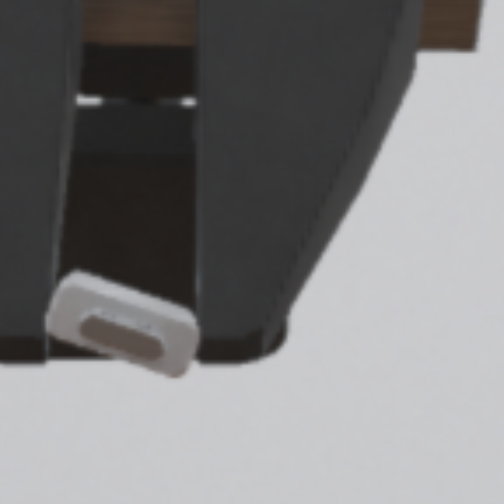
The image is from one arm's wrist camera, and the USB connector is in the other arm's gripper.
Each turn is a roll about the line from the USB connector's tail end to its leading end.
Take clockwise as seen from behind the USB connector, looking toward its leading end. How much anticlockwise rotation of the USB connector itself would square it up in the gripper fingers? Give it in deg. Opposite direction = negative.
-19

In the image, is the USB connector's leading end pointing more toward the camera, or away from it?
toward
